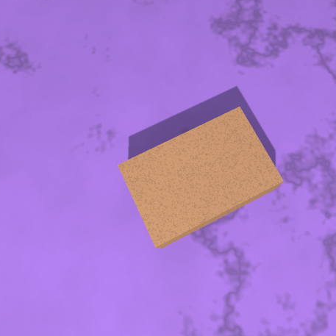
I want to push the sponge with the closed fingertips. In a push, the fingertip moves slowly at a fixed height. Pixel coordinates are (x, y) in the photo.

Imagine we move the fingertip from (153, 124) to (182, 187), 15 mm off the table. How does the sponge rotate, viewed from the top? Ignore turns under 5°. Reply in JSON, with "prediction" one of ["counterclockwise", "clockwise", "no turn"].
{"prediction": "counterclockwise"}
